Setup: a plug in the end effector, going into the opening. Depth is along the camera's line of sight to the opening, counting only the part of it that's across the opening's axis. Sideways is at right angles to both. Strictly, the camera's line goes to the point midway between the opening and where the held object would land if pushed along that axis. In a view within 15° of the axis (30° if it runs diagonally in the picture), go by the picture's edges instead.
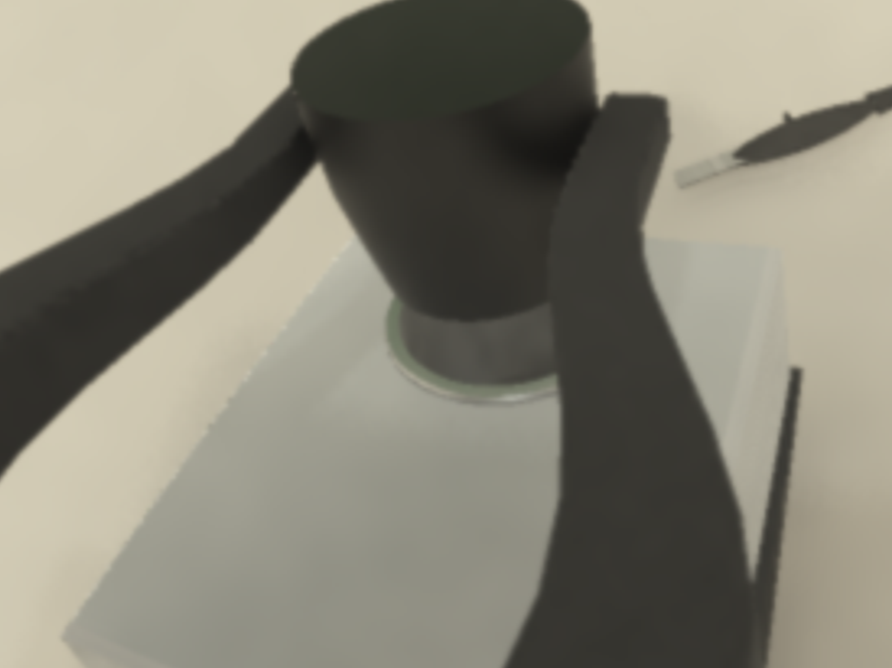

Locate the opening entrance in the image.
[506, 310]
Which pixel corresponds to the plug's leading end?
[490, 251]
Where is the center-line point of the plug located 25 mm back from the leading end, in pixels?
[441, 55]
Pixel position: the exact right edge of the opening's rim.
[614, 288]
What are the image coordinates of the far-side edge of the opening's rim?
[492, 247]
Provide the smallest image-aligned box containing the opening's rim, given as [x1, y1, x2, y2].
[398, 244, 616, 386]
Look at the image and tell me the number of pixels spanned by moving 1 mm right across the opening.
7.1
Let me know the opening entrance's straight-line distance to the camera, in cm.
15.2 cm
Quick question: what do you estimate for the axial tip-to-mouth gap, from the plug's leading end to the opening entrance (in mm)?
23 mm
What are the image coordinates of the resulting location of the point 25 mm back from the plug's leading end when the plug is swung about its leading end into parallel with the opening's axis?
[452, 55]
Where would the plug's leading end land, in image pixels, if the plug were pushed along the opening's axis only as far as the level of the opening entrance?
[524, 394]
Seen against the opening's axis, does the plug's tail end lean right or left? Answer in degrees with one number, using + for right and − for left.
-3
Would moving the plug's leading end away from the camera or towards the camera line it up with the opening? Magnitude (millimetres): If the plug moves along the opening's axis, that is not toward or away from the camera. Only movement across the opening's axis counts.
away, 17 mm
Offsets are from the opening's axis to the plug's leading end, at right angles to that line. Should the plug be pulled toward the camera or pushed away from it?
pushed
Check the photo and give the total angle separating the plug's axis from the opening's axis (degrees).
3°
